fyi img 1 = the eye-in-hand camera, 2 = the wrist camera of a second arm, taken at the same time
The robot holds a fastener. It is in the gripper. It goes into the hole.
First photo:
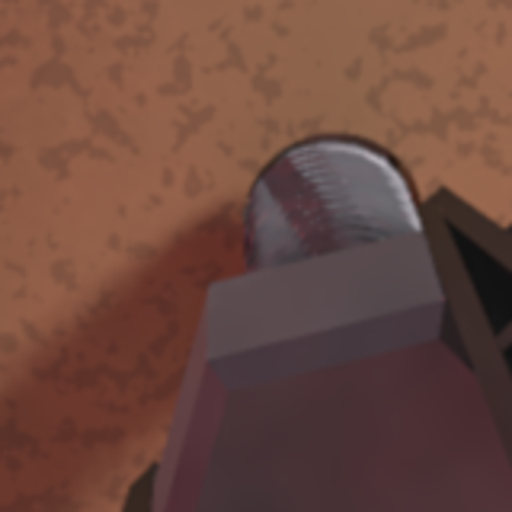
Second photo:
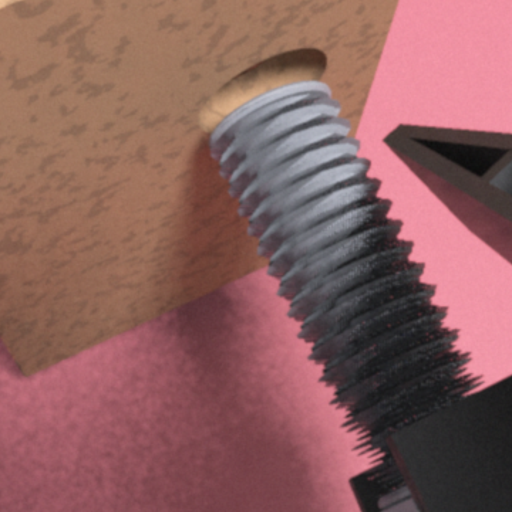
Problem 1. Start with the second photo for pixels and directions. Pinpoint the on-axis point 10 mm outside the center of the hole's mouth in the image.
(304, 163)

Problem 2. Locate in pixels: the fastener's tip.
(267, 115)

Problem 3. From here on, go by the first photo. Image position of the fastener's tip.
(329, 223)

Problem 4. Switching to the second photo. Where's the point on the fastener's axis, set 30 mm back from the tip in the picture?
(388, 355)

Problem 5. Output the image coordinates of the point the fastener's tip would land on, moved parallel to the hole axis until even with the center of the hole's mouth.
(256, 95)

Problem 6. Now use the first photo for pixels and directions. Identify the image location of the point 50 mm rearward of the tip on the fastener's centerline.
(369, 473)

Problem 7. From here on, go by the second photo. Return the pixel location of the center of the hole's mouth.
(263, 92)

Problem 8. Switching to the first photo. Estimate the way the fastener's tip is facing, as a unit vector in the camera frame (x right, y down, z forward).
[-0.02, -0.15, 0.99]

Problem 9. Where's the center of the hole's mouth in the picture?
(333, 220)

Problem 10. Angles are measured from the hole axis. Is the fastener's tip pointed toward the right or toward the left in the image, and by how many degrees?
Toward the right, 3°

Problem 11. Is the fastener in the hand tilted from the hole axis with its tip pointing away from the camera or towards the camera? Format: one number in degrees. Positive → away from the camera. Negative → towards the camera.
1

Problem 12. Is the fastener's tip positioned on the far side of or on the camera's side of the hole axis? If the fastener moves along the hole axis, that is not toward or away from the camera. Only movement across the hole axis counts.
Camera's side

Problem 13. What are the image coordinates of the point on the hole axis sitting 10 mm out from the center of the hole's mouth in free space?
(345, 257)

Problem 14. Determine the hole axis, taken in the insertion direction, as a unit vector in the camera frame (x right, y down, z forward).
[-0.07, -0.16, 0.98]

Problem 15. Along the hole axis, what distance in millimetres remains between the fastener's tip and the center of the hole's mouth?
2.9 mm

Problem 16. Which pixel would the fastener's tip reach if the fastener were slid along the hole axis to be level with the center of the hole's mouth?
(326, 213)

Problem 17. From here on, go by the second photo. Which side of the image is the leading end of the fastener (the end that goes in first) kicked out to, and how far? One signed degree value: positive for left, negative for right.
-3°
